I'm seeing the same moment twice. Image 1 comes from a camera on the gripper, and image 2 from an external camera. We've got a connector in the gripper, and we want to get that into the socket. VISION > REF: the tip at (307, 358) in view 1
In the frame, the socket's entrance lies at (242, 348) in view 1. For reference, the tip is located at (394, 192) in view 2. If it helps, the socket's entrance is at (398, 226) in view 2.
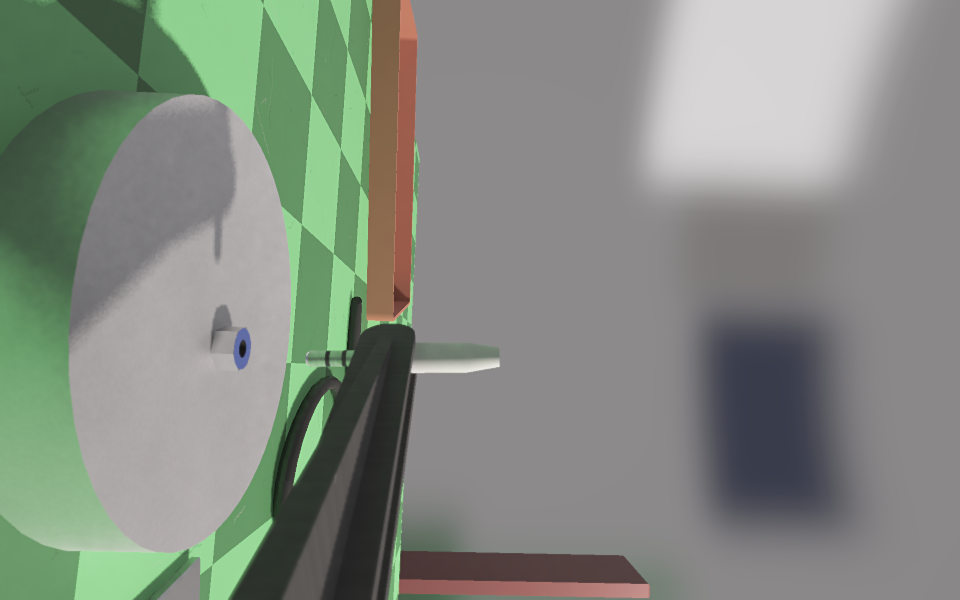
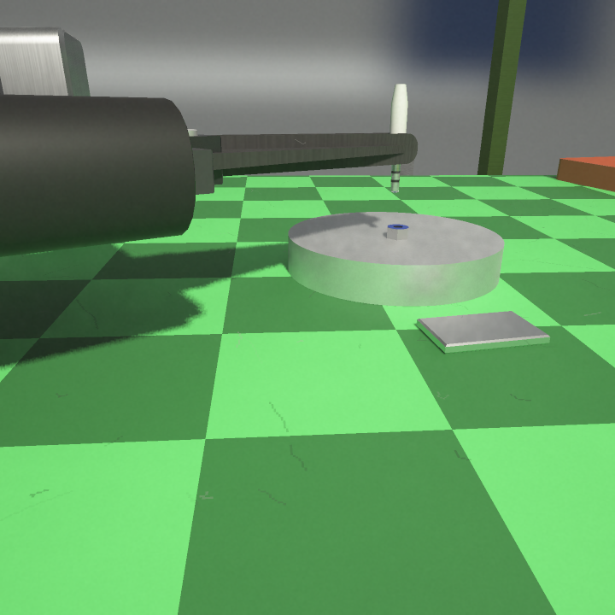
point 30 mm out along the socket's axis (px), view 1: (378, 353)
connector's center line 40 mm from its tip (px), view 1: (491, 357)
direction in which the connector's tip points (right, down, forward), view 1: [-1.00, 0.01, -0.04]
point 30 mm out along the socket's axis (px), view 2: (403, 155)
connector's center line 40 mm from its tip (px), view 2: (400, 89)
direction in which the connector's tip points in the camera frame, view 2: [0.00, 0.94, 0.33]
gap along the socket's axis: 15.2 mm
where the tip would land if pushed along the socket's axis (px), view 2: (392, 227)
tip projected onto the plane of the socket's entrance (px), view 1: (236, 356)

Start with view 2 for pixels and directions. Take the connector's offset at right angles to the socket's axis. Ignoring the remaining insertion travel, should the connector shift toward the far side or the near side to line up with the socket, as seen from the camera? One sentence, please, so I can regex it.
It should shift toward the far side.

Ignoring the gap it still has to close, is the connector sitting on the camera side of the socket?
Yes

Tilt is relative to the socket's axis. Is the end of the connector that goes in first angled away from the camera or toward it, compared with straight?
toward

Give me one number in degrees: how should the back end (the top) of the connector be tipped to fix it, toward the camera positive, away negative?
+2°

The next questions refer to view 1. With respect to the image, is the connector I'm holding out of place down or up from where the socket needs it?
down

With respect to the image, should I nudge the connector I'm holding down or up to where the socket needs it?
up
